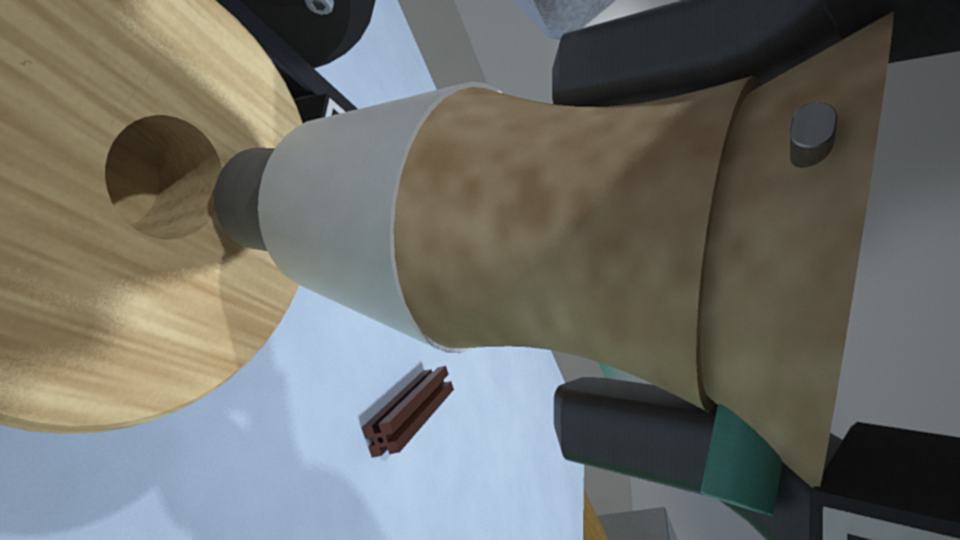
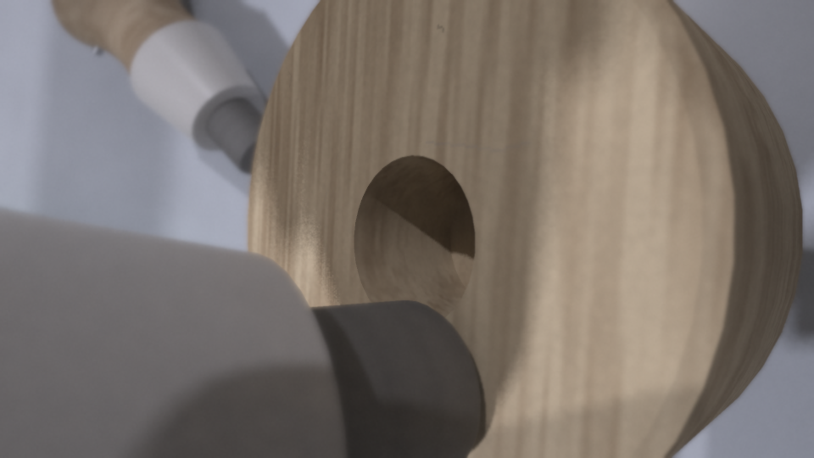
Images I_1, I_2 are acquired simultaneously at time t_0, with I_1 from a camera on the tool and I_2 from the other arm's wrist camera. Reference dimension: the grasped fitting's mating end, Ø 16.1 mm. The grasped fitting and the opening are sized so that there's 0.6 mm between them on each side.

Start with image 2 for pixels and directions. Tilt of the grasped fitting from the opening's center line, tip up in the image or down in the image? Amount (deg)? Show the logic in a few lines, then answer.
Tip at x=416, y=387
20 mm back along its center line: x=193, y=440
If it were straight, that would be at x=197, y=452
The difference has a component of 11.3 px up in the image
At about 16.18 px/mm, that's 11.3 / 16.18 = 0.7 mm
Its back end leans asin(0.7 / 20) = 2° that way, so its tip points down in the image
Answer: 2° down
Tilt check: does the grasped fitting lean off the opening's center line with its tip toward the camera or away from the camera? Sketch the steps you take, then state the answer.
If it were straight, the grasped fitting would be seen about 47° from end-on
It's seen about 49° from end-on
Its back end leans 49 - 47 = 2° away from the camera, so its tip points toward the camera
Answer: toward
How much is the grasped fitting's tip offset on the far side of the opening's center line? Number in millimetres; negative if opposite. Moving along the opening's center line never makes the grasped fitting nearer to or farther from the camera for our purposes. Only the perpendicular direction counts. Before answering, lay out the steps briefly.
Image 2: tip at x=416, y=387, opening at x=407, y=241
Image 1: tip at x=257, y=198, opening at x=169, y=178
Let g be the gap along the axis, d the offset away from image 2's camera, and s the offset downward in image 2
s ≈ 13.7 mm
In image 2 it looks -0.8 mm out along the axis: 0.72 g + 0.68 d - 0.13 s = -0.8
In image 1 it looks 2.6 mm across the axis (down is positive): 0.98 d + 0.2 s = 2.6
Solving: g = 1.5 mm, d = -0.1 mm
Answer: -0.1
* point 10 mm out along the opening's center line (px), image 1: x=215, y=180
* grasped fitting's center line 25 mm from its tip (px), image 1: x=375, y=211
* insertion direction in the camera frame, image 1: [-0.87, -0.11, 0.49]
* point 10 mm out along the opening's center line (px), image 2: x=323, y=242
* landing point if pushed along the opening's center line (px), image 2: x=429, y=383
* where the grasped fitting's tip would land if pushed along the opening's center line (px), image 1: x=250, y=198
